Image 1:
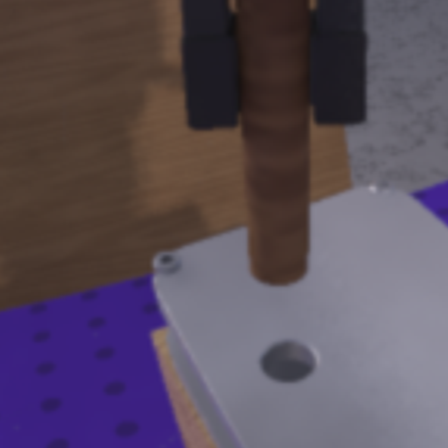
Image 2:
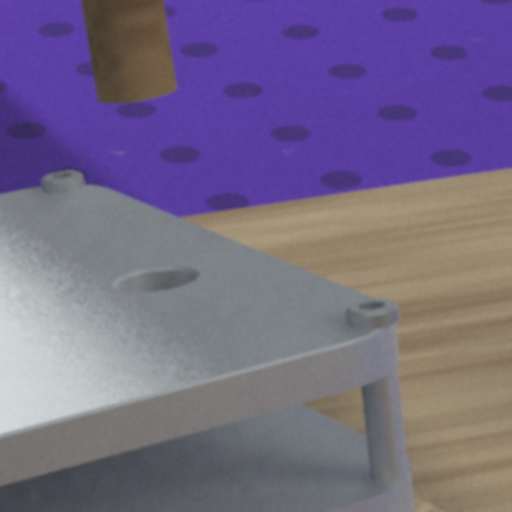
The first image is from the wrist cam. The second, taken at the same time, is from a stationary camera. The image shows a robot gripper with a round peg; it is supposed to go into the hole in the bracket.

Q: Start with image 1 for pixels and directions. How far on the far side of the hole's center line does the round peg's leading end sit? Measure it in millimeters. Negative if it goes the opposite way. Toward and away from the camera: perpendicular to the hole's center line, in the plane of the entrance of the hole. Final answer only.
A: 0.8

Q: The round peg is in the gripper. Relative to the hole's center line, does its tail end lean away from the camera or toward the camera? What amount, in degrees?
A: Toward, 1 degree

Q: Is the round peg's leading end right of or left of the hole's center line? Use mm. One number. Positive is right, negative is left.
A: -0.8

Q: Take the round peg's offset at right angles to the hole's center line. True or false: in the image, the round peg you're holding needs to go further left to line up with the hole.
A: False

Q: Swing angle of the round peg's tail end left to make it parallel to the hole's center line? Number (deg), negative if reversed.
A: 2
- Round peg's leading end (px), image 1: (279, 265)
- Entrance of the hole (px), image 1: (288, 360)
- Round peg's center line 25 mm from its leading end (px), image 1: (276, 155)
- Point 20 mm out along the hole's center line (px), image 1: (285, 294)
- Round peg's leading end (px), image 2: (137, 93)
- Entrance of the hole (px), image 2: (155, 279)
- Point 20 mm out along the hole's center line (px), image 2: (138, 141)
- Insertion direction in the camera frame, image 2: [0.11, 0.94, 0.32]
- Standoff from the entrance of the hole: 26.9 mm
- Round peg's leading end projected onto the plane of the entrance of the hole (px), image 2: (161, 280)
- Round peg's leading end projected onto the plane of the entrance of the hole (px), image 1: (284, 358)

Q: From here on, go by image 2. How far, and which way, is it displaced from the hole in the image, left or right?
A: 0.8 mm right

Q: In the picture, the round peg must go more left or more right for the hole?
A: More left
